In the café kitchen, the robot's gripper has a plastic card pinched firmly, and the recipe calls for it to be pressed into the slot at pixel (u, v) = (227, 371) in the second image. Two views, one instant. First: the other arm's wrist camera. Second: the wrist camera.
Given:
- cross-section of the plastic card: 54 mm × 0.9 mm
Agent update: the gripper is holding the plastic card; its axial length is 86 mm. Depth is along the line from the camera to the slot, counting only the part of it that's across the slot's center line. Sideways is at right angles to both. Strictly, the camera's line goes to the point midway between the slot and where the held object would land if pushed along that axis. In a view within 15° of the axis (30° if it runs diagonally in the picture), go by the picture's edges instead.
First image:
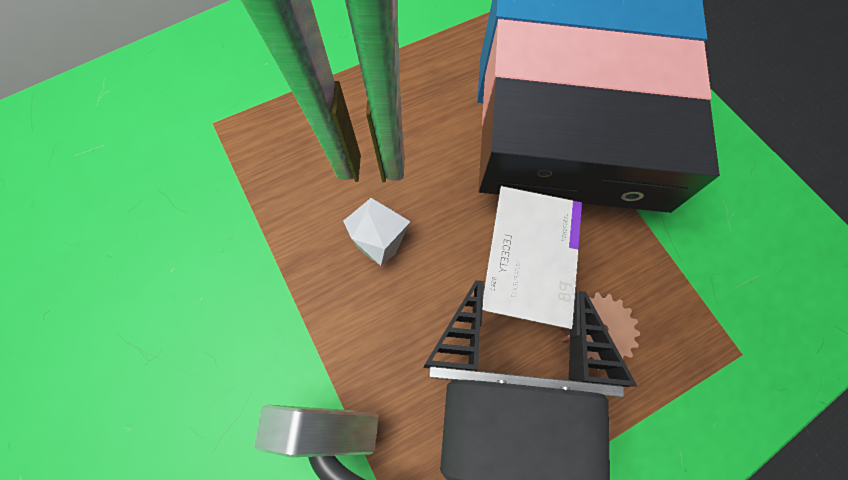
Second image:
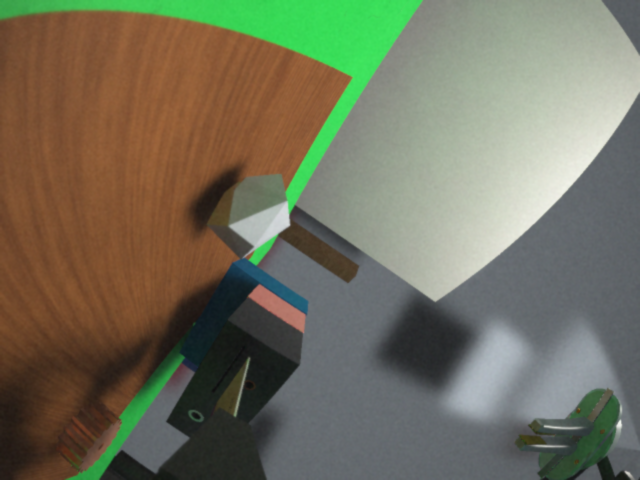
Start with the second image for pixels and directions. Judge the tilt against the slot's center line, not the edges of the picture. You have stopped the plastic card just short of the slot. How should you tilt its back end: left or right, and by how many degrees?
Left, 5°
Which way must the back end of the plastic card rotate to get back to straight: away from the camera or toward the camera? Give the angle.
Away from the camera, 6°
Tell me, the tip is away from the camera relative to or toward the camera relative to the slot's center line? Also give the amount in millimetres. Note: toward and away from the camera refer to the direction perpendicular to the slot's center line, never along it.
1.6 mm away
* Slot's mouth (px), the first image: (537, 186)
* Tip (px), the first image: (541, 194)
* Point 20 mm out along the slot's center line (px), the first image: (536, 213)
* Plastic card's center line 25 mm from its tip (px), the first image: (537, 228)
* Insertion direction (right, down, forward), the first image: [0.09, -0.93, 0.34]
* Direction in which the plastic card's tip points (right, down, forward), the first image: [0.20, -0.89, 0.41]
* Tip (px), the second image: (230, 384)
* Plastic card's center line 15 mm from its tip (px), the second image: (226, 396)
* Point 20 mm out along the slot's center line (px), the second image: (218, 386)
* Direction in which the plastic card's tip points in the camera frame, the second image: [-0.14, 0.03, 0.99]
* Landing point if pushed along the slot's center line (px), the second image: (234, 377)
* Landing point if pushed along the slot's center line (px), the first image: (541, 182)
